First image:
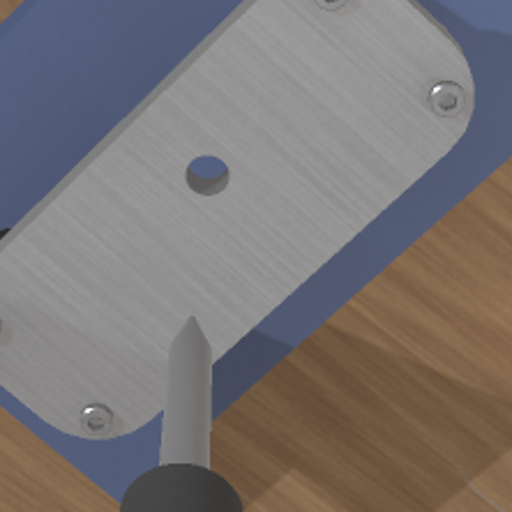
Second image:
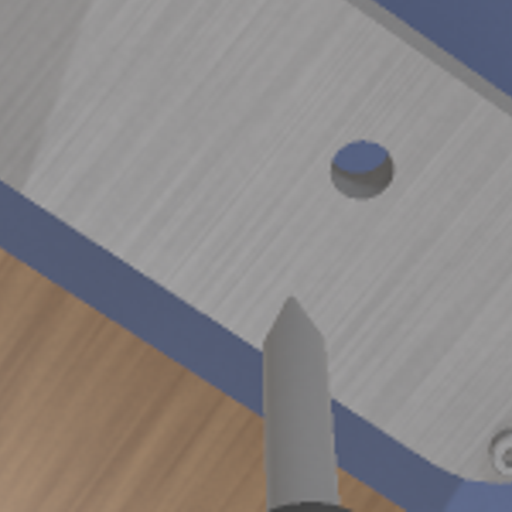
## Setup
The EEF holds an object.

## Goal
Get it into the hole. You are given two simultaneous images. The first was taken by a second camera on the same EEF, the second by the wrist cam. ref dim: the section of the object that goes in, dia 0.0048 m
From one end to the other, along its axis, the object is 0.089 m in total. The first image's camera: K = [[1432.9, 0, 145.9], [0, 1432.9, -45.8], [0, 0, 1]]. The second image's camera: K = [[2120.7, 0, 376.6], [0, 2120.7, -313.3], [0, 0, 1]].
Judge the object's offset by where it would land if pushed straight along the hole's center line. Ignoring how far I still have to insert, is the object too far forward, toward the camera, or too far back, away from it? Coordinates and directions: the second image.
It's too far forward.

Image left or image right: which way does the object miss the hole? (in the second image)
Image left

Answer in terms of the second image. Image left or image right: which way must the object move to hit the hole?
Image right
